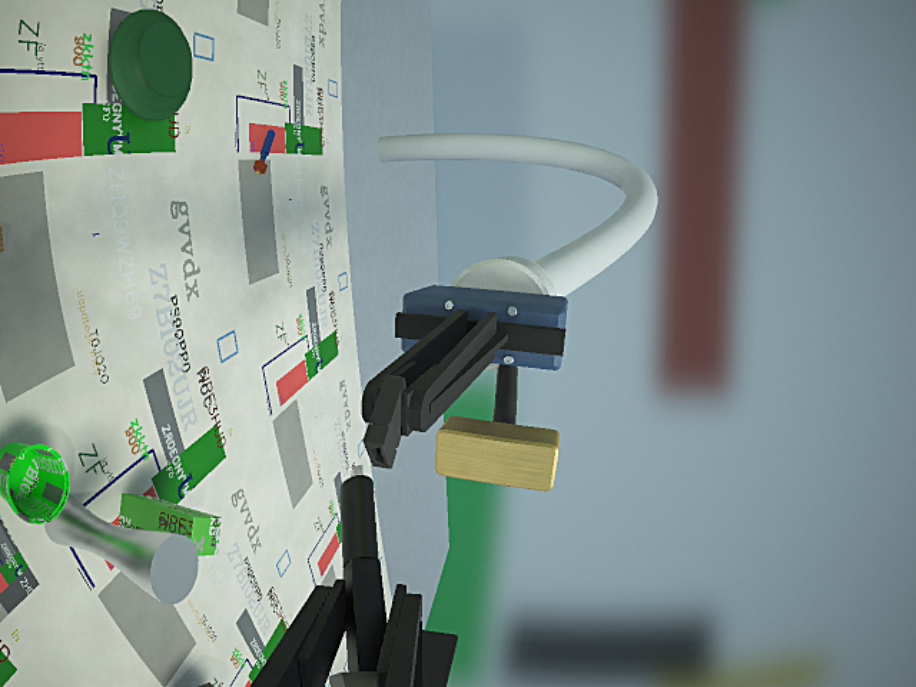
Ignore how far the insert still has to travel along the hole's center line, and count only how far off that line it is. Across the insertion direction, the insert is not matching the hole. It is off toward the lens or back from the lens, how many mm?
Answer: Back from the lens, 1.6 mm.
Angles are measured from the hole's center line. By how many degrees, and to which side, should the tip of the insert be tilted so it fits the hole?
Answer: 18° to the right
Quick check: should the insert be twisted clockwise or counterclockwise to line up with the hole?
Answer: counterclockwise
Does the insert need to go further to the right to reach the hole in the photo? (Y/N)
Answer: Y
